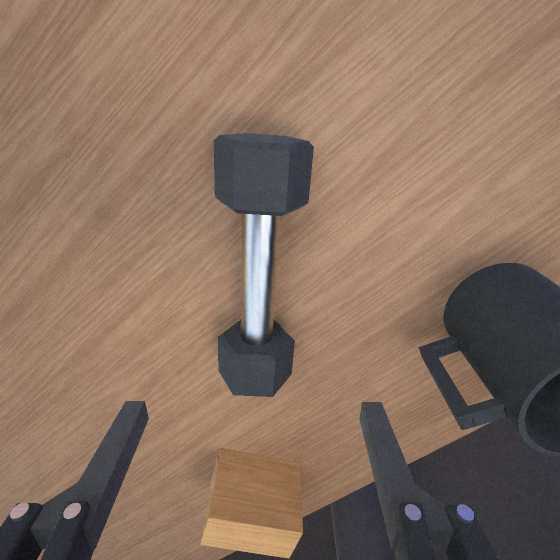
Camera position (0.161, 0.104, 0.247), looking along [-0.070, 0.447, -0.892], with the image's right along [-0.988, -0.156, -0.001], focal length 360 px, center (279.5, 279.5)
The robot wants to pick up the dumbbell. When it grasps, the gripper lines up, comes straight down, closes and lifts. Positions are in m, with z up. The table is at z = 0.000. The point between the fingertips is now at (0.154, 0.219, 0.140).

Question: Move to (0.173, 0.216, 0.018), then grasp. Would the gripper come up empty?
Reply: No.
